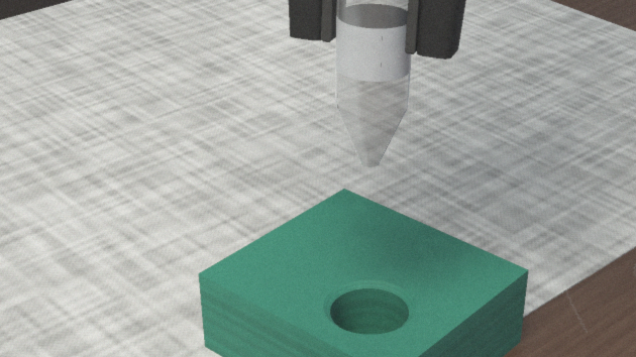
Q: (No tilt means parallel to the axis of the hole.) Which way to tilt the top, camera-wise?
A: Toward the camera.
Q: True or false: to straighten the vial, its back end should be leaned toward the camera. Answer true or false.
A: true
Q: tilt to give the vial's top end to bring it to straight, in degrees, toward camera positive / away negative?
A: +3°
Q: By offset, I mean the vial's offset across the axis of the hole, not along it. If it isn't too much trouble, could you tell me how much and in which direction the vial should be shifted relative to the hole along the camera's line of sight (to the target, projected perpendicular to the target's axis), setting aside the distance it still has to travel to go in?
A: 2 mm away from the camera
